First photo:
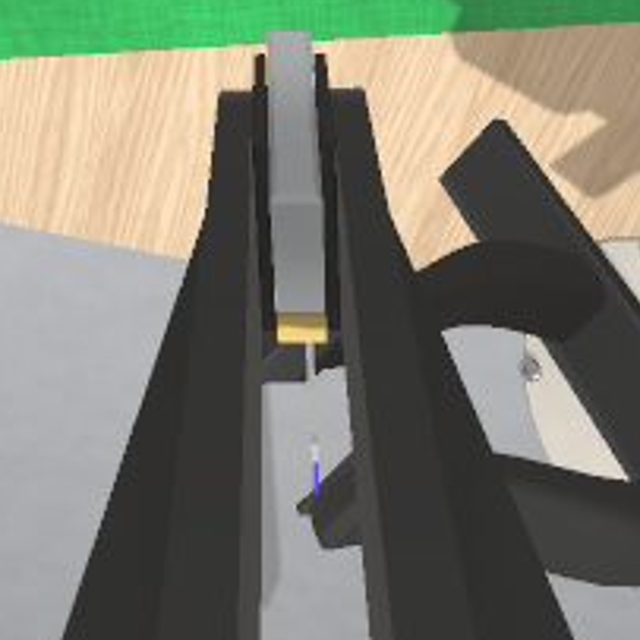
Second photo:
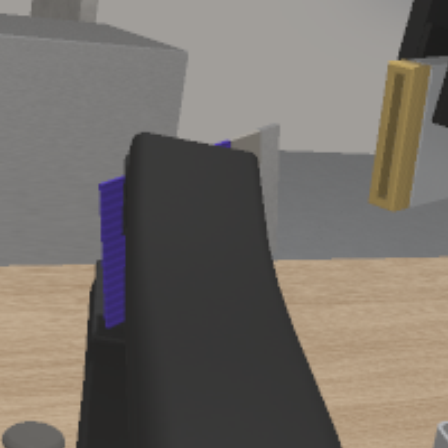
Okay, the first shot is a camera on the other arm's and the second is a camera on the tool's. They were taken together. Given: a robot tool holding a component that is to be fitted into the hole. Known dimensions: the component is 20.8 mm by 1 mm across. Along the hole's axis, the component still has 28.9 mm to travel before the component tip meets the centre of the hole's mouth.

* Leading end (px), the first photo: [309, 350]
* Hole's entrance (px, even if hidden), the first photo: [298, 246]
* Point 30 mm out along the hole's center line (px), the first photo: [304, 388]
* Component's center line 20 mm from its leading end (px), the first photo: [312, 410]
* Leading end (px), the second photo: [275, 189]
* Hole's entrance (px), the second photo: [389, 137]
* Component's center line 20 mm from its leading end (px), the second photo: [177, 228]
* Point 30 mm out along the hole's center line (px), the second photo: [269, 158]
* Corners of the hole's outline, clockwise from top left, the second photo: [394, 73], [403, 75], [384, 199], [376, 196]
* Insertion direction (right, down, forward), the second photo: [0.74, -0.12, 0.66]
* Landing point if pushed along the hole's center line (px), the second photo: [390, 165]
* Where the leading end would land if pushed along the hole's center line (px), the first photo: [304, 213]

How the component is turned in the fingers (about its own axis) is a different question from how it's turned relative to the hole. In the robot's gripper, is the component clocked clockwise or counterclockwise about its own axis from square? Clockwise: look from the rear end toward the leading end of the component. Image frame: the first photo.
Counterclockwise

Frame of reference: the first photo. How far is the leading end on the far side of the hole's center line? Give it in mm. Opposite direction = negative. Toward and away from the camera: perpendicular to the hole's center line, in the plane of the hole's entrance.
5

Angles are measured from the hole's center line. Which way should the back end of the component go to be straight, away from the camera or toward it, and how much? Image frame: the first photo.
Toward the camera, 8 degrees.
